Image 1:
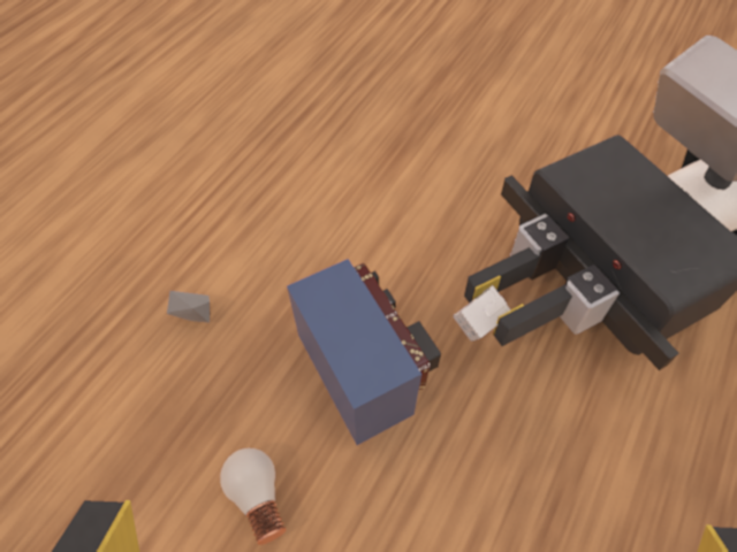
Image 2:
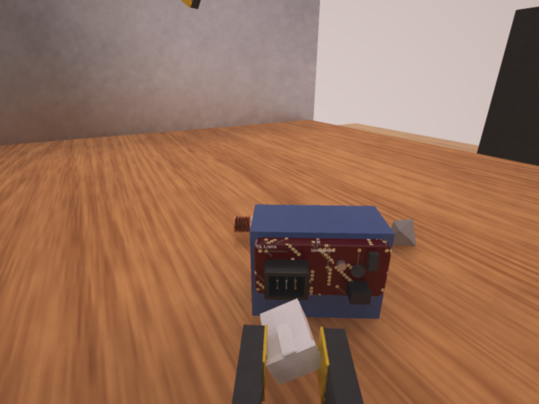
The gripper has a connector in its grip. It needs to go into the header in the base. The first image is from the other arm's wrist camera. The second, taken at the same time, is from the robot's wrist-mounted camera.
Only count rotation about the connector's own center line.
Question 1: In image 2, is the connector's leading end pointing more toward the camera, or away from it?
Away

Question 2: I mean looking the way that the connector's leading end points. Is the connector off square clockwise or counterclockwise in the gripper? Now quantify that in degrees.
Counterclockwise, 23 degrees
